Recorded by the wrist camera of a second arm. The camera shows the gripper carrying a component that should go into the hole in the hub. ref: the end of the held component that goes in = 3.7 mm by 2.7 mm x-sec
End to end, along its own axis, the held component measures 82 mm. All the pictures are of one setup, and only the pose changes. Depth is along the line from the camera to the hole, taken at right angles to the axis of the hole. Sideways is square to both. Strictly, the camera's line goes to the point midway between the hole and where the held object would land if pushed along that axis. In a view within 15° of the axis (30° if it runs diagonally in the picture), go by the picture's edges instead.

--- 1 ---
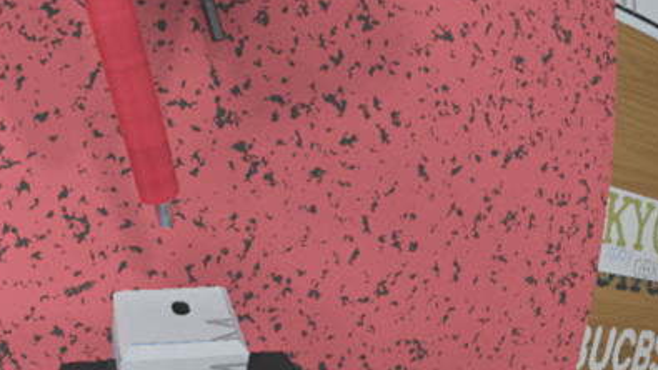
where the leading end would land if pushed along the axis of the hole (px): (161, 295)

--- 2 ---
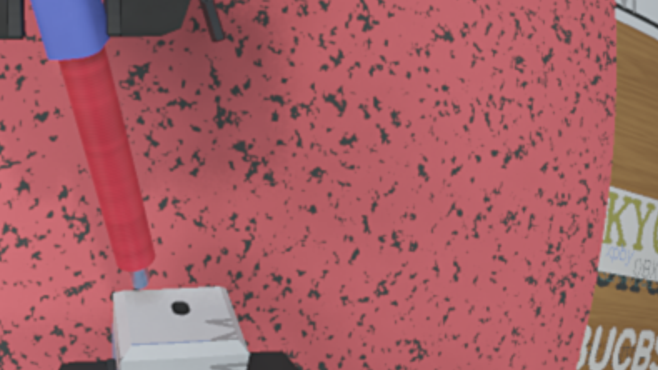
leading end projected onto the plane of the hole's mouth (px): (140, 300)

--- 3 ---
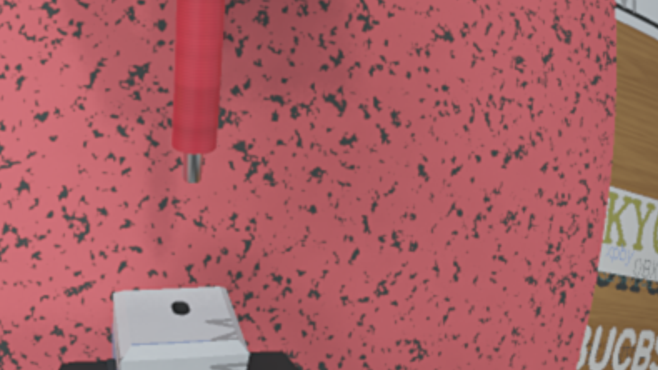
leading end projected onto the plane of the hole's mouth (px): (180, 308)

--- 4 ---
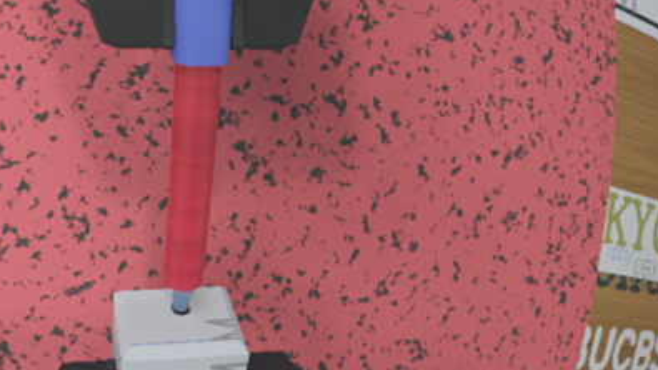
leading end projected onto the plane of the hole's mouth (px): (180, 307)

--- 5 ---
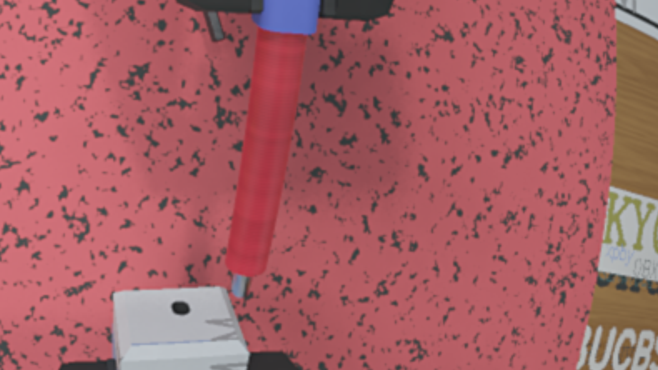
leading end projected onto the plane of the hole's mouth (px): (234, 323)

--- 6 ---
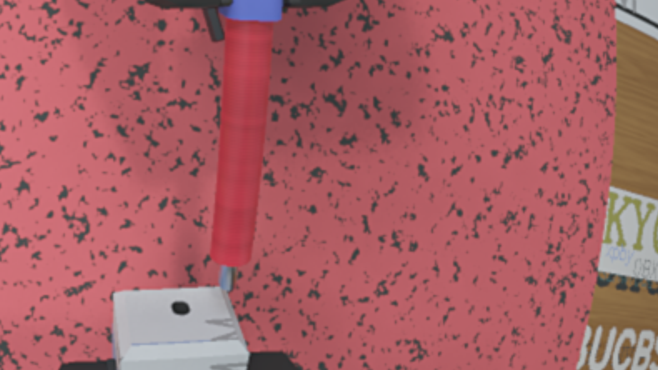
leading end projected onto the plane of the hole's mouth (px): (222, 317)

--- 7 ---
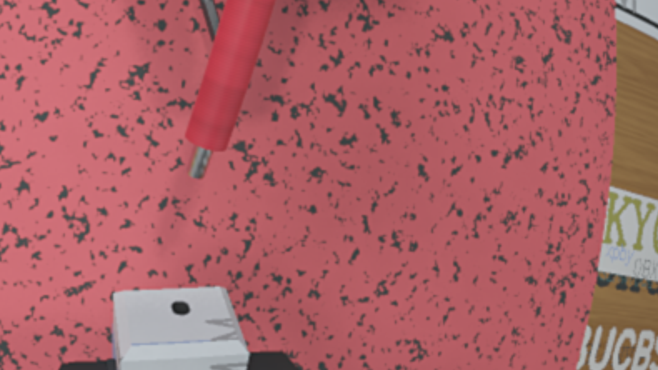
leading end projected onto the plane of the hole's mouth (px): (183, 304)

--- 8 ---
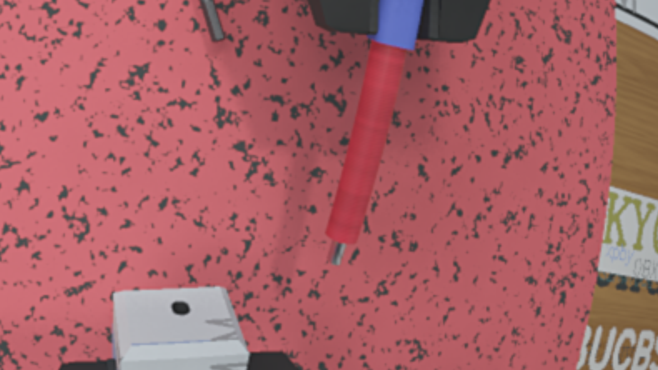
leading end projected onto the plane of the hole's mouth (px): (333, 262)
